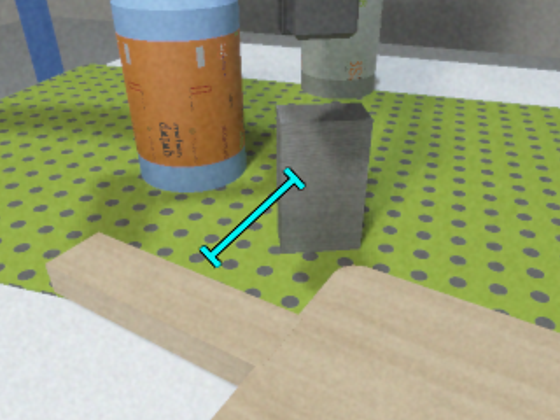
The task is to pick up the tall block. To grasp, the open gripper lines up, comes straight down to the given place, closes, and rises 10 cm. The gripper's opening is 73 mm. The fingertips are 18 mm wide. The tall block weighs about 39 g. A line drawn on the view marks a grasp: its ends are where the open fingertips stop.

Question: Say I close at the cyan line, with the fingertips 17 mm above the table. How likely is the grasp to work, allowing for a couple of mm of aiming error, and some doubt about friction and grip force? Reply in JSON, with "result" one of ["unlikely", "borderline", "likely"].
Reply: {"result": "unlikely"}
